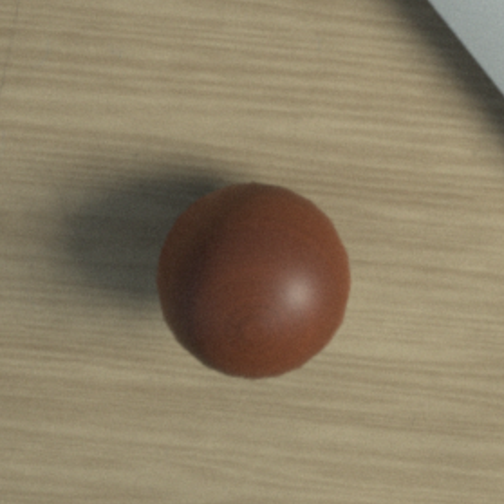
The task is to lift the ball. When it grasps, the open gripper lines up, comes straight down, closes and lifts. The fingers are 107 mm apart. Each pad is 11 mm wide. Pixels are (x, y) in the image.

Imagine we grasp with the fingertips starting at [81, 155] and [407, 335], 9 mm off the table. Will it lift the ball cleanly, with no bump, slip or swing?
Yes.
